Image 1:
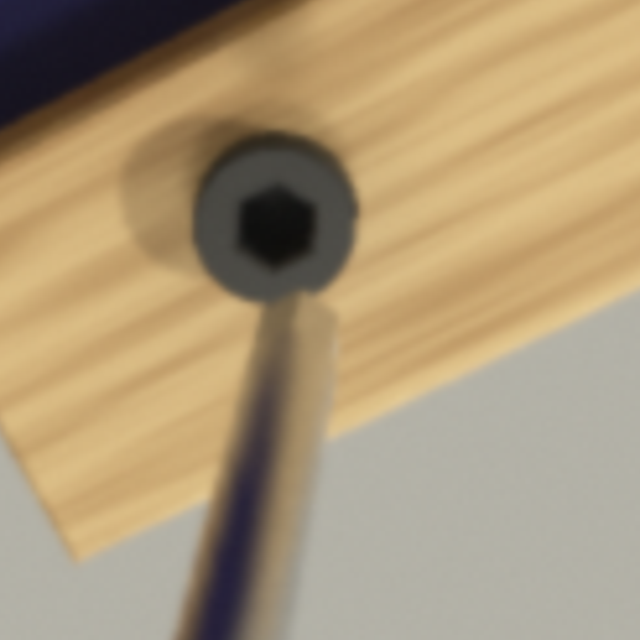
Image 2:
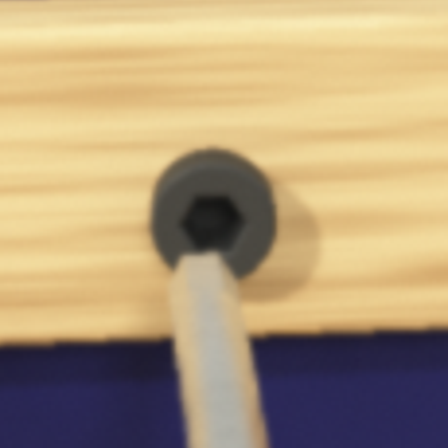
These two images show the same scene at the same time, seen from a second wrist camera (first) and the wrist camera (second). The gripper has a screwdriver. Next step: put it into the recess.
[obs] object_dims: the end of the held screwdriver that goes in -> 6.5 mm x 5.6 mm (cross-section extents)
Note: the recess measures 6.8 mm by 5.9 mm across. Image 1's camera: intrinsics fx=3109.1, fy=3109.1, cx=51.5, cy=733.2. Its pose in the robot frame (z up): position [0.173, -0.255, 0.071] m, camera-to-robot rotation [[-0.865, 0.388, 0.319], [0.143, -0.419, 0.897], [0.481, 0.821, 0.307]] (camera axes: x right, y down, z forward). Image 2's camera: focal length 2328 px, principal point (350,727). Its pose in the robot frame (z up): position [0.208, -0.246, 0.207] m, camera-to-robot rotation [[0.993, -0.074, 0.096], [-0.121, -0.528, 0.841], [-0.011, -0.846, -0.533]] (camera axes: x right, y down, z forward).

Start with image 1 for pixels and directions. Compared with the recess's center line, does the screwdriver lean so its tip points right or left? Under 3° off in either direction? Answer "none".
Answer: none
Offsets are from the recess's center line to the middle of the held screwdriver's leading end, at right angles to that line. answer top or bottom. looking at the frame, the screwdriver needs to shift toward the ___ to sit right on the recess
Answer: top
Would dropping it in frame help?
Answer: No
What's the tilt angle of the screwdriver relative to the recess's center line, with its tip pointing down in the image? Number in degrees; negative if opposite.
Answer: -1
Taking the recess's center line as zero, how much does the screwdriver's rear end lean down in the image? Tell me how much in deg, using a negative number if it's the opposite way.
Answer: 1
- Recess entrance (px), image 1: (274,227)
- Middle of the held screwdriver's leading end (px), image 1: (299,331)
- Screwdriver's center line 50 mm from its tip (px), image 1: (244,585)
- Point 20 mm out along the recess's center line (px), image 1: (265,294)
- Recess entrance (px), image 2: (213,226)
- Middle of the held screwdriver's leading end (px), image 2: (202,281)
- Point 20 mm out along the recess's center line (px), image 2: (217,299)
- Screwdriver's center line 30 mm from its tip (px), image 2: (223,415)
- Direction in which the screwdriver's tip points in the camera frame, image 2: [-0.11, -0.53, 0.84]
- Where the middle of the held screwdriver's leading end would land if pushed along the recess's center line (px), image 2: (199,199)
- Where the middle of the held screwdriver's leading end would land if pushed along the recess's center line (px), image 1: (306,251)
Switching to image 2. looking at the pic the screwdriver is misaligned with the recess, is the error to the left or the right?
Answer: to the left
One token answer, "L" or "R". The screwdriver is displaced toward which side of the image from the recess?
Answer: L
